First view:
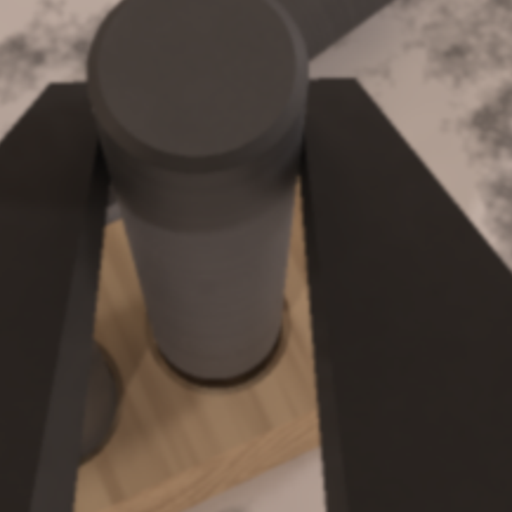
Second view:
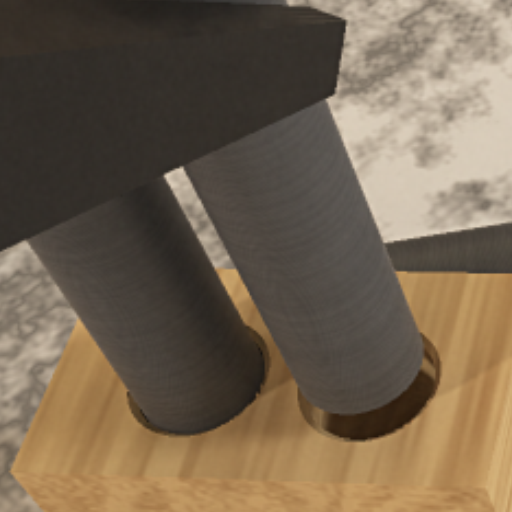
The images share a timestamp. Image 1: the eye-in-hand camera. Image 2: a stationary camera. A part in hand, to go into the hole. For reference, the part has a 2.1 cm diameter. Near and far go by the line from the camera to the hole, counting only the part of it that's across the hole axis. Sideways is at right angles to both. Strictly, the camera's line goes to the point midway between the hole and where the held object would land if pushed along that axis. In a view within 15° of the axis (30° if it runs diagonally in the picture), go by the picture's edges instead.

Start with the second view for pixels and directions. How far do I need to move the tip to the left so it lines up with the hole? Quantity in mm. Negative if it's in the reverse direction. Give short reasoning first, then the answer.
Tip at (362, 364), hole at (369, 380)
Gap along the axis ≈ 4.3 mm
Pushed straight in, it lands at (368, 379)
Its miss has a component of 0.2 px to the left
Scale that way ≈ 6.22 px/mm
Offset = 0.2 / 6.22 = 0.0 mm
Final answer: 0.0
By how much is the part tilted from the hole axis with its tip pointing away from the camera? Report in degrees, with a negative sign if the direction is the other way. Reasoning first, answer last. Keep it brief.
Tip at (362, 364)
50 mm back along its center line: (266, 158)
If it were straight, that would be at (266, 158)
The difference has a component of 0.2 px nearer to the camera
At about 4.92 px/mm, that's 0.2 / 4.92 = 0.0 mm
Its top leans asin(0.0 / 50) = 0° that way
Final answer: 0
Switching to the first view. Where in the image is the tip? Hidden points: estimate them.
(216, 315)
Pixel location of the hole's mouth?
(217, 322)
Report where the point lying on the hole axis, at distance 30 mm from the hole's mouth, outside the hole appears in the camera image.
(214, 272)
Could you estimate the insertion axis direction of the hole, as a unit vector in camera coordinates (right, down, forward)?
[0.00, 0.37, 0.93]
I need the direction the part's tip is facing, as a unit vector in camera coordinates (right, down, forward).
[0.00, 0.37, 0.93]
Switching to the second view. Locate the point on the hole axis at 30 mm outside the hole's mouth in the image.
(317, 267)
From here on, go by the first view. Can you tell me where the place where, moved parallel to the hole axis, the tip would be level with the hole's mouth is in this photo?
(216, 321)
